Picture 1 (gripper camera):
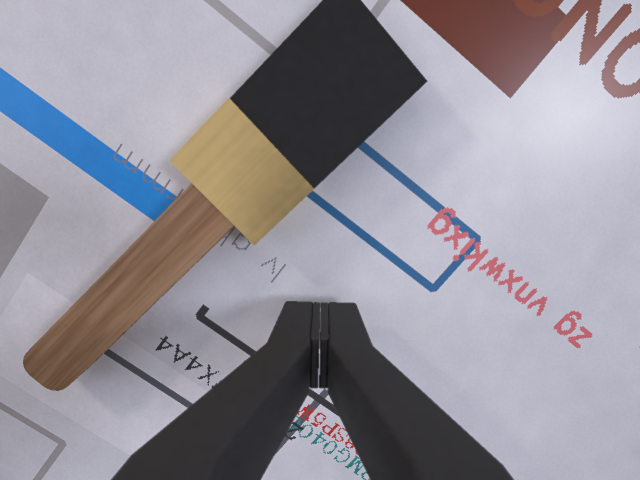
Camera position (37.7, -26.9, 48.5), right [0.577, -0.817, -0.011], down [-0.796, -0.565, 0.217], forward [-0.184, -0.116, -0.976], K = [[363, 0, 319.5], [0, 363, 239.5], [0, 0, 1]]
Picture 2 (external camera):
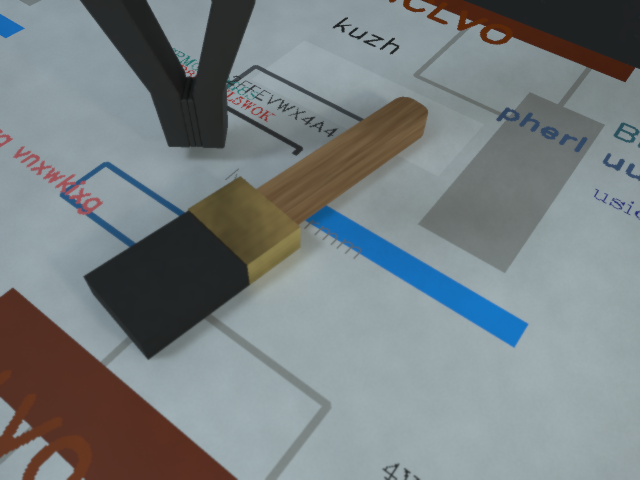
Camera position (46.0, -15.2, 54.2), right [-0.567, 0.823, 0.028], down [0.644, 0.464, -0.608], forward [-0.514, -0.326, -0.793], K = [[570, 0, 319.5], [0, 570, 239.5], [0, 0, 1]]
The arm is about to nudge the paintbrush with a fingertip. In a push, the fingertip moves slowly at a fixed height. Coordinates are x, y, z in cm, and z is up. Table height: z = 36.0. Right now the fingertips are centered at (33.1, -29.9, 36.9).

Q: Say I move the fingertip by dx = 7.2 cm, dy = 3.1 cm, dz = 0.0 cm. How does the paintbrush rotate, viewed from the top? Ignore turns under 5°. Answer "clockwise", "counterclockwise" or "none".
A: counterclockwise
